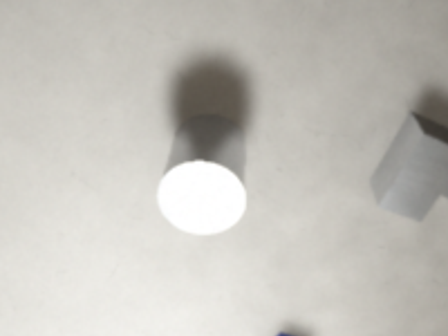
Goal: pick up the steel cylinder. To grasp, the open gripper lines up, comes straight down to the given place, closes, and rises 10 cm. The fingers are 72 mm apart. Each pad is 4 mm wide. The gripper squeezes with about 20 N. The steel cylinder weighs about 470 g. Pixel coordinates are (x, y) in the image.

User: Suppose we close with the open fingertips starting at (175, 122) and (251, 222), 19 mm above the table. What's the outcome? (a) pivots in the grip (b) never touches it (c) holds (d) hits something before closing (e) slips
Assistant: c
